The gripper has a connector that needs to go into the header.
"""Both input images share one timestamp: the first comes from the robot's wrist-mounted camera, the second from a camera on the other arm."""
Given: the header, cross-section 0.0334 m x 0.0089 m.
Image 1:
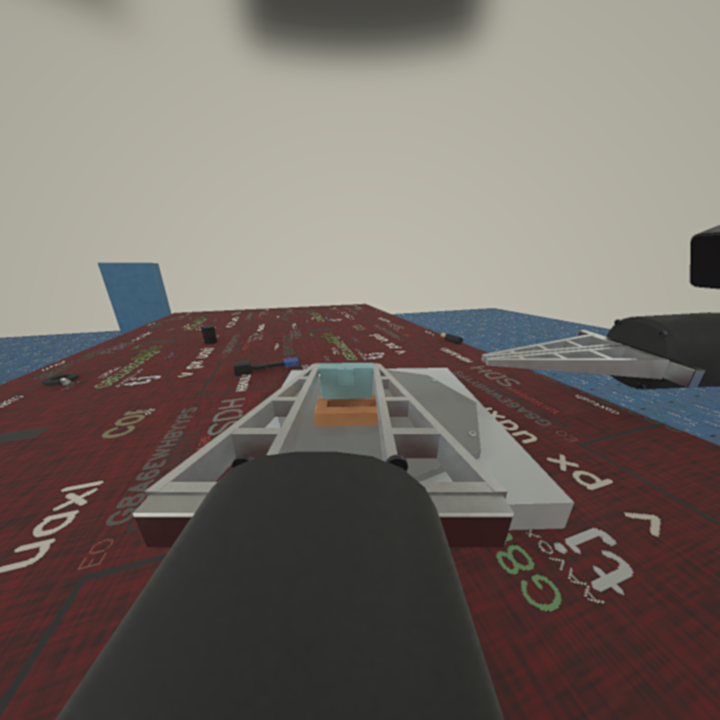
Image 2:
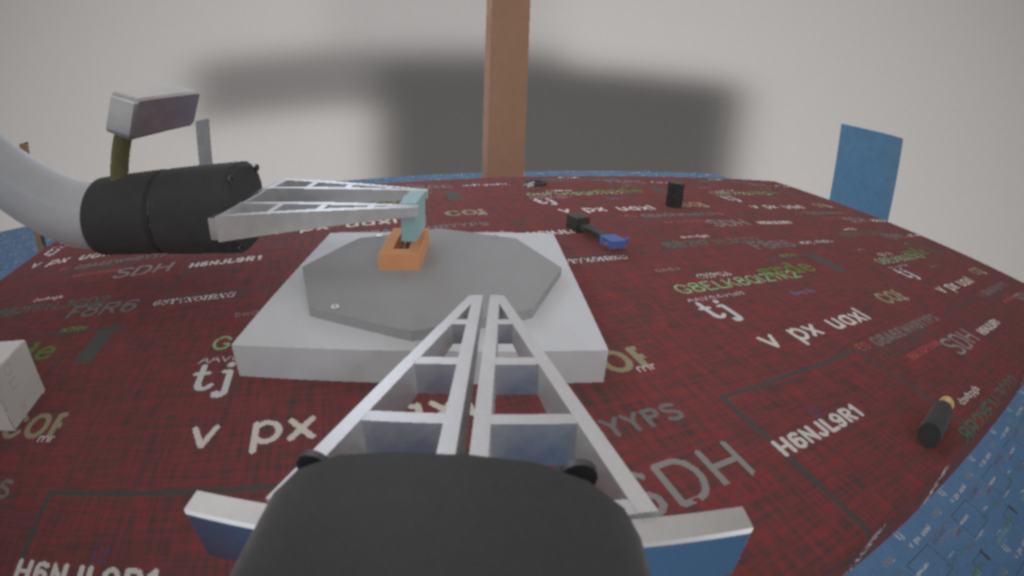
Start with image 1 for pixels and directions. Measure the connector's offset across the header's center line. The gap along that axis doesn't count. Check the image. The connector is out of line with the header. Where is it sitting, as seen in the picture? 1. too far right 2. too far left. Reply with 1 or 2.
2
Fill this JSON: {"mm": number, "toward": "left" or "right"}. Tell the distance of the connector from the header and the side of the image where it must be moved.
{"mm": 3.4, "toward": "right"}
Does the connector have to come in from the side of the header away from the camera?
Yes
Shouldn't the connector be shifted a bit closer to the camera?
Yes
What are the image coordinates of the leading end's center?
(347, 396)
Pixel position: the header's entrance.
(352, 403)
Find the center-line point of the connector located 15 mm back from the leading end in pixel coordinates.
(346, 375)
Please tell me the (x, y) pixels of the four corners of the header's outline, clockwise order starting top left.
(327, 400), (377, 399), (378, 406), (326, 407)
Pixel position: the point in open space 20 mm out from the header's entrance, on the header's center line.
(352, 374)
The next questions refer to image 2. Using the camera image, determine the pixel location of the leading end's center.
(414, 233)
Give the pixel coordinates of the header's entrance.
(405, 239)
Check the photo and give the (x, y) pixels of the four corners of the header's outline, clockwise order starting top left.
(401, 231), (416, 231), (408, 249), (392, 249)
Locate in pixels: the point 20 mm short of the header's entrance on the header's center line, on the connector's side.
(403, 205)
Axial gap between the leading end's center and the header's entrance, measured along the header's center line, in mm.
2.7 mm
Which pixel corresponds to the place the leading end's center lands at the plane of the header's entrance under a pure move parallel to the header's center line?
(414, 237)
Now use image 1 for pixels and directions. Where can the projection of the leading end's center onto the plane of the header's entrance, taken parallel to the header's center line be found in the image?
(347, 399)
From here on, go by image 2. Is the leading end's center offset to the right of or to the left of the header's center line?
right
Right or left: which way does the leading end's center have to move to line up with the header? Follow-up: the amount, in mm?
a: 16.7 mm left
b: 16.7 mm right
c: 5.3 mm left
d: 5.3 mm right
c
